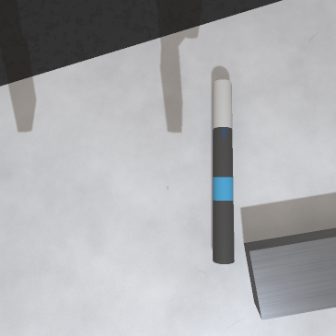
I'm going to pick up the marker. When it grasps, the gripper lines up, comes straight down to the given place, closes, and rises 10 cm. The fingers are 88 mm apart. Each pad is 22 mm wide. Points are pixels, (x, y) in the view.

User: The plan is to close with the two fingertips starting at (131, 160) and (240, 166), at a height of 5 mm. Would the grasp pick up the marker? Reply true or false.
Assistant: true
